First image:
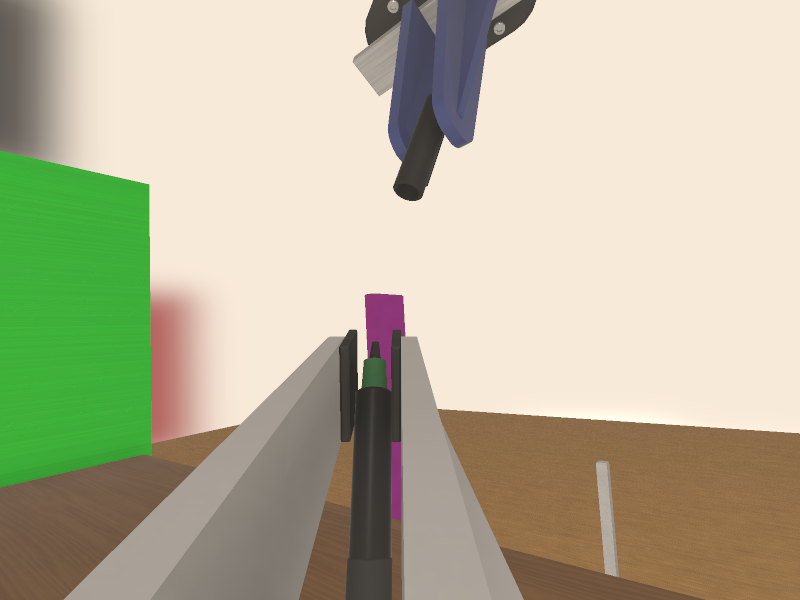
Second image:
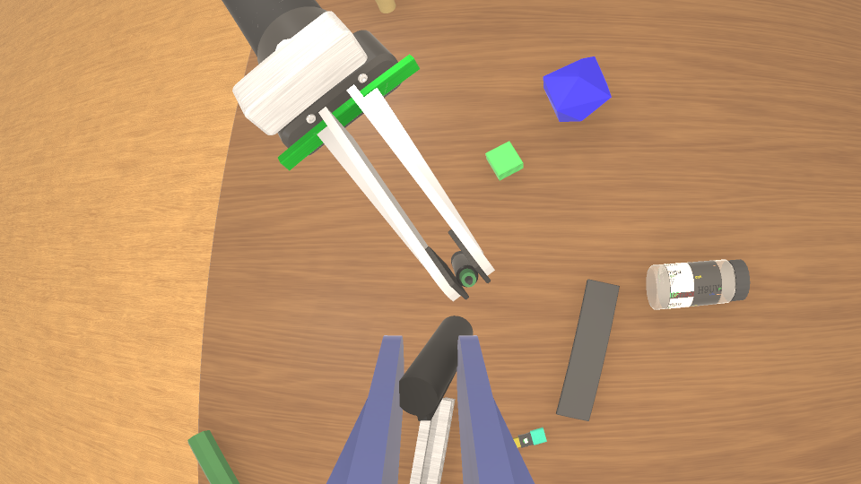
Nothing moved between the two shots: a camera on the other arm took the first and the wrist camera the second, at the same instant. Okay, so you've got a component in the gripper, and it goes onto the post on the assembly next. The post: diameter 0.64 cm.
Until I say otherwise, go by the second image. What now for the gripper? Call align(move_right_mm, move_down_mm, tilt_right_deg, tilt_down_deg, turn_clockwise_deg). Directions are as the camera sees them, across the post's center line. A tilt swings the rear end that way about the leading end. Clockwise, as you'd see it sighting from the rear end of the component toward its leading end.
align(7.7, -4.4, 16, -6, 0)
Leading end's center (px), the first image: [407, 192]
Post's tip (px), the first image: [375, 342]
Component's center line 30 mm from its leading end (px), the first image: [433, 119]
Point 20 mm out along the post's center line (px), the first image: [377, 276]
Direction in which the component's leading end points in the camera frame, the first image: [-0.29, 0.89, -0.35]
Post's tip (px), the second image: [469, 282]
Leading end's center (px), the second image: [456, 331]
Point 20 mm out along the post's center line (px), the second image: [474, 293]
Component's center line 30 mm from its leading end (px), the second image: [424, 382]
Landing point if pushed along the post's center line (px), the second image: [449, 293]
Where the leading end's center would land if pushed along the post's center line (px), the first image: [409, 341]
